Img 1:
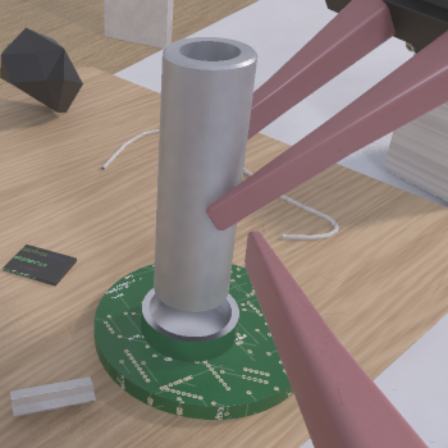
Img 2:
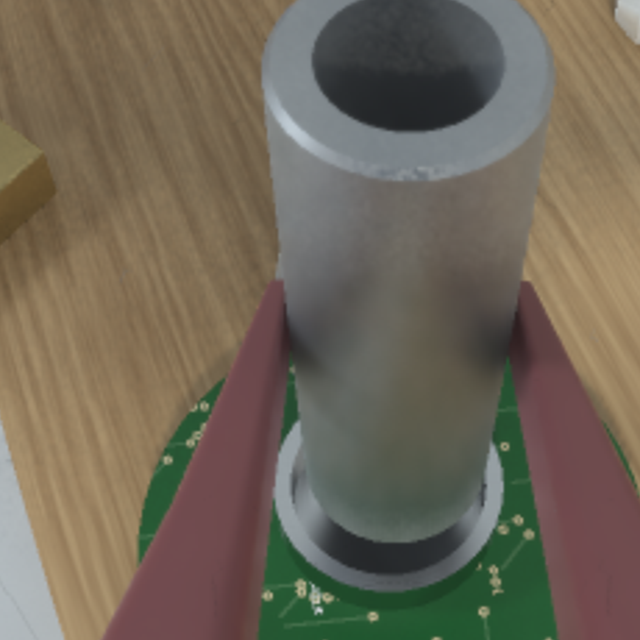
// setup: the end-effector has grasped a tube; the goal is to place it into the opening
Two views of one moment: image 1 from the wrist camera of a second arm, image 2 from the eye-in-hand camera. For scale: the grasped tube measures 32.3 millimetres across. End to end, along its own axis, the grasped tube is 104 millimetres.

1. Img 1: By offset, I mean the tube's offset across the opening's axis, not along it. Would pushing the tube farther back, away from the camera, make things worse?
Yes
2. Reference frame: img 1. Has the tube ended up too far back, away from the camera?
Yes
